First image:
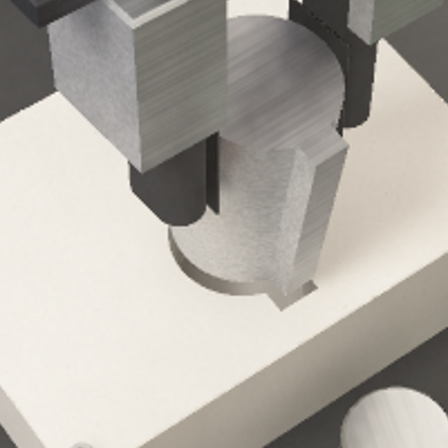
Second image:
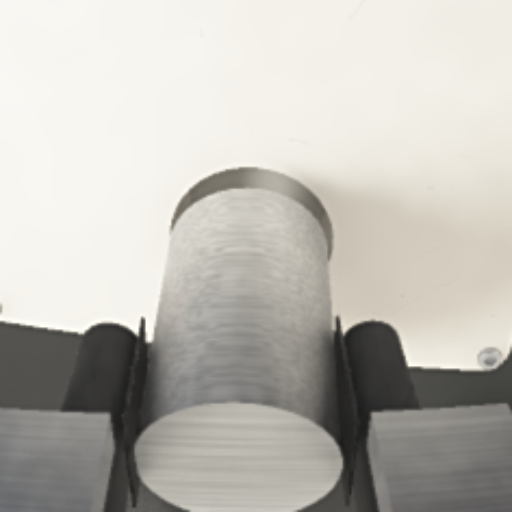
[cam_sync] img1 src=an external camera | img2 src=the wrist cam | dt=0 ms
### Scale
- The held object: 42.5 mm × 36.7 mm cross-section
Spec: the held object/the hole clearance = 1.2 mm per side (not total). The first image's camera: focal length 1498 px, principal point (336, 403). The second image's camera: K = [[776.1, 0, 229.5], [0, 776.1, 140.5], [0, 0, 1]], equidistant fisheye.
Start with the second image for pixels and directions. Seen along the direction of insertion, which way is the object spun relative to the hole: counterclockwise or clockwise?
It's spun counterclockwise.
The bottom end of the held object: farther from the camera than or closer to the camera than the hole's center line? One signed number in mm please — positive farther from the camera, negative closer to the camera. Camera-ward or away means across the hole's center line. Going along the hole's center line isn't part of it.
0
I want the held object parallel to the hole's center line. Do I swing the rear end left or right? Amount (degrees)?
4 degrees left
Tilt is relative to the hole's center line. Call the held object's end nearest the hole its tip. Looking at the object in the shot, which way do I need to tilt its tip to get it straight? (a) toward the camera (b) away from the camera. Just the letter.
b
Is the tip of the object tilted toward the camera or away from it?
toward
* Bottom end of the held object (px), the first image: (240, 220)
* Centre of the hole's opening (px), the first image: (242, 232)
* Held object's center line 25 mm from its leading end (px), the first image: (249, 166)
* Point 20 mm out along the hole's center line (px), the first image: (240, 187)
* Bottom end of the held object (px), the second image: (247, 253)
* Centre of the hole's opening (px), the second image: (251, 240)
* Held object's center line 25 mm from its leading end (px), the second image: (244, 329)
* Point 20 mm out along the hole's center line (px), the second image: (243, 289)
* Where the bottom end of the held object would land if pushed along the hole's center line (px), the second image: (250, 239)
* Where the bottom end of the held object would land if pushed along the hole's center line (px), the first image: (241, 232)
